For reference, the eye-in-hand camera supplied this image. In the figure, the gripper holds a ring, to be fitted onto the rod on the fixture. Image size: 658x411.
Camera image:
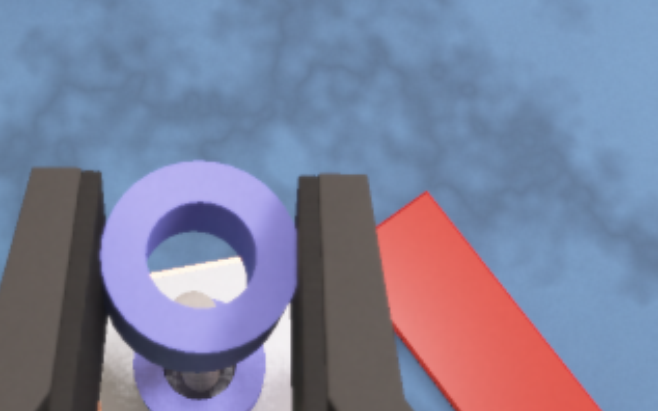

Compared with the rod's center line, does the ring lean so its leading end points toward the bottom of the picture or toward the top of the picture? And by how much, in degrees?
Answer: down, 4 degrees
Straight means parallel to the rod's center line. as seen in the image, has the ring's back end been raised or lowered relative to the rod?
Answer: it's been raised.
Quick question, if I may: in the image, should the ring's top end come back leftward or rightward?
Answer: It should come back 5° leftward.
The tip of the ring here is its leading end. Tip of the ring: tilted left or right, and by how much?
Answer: Left by 5°
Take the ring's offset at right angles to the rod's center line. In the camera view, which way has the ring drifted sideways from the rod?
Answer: To the right
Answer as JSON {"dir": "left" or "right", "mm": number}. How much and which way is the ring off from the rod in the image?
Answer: {"dir": "right", "mm": 0.7}
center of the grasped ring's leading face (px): (194, 281)
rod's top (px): (193, 314)
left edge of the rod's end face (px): (168, 314)
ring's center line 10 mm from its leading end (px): (200, 256)
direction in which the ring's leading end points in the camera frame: [-0.11, 0.36, 0.93]
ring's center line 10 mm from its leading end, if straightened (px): (192, 261)
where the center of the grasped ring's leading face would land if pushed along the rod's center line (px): (198, 315)
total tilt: 6 degrees
